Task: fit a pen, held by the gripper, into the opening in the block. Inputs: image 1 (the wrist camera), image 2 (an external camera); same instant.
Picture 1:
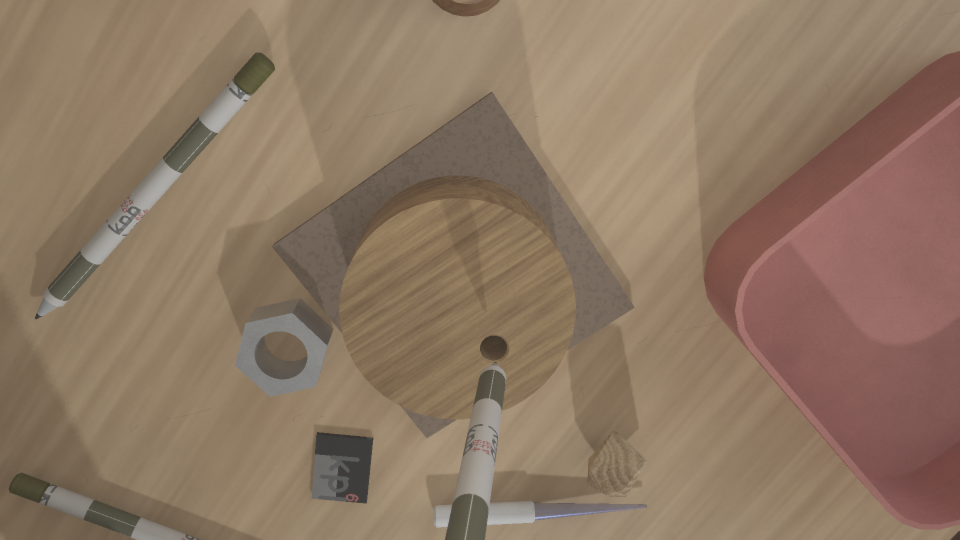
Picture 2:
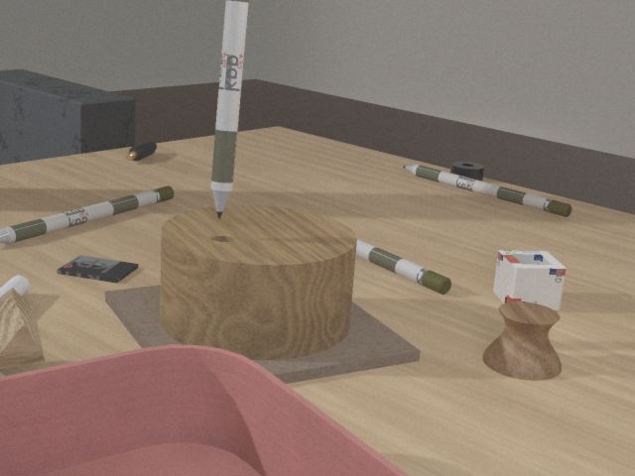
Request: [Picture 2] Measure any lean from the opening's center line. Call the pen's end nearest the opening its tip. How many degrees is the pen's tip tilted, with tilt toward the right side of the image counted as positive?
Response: -2.5°

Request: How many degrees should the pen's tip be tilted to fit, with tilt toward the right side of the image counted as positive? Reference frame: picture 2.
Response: 2.5°

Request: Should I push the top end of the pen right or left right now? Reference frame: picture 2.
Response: Left

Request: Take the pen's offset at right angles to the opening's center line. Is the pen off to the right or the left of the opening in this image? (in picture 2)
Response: The left

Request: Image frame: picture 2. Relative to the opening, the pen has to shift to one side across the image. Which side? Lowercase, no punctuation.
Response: right

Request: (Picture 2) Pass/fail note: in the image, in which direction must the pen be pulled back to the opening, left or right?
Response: Right

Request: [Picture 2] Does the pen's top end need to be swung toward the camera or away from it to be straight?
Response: The top end needs to be swung toward the camera.

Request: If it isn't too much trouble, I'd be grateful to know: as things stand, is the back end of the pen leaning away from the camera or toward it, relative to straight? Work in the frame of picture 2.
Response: Away

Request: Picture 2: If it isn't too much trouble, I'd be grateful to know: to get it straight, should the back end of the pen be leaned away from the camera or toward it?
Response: Toward
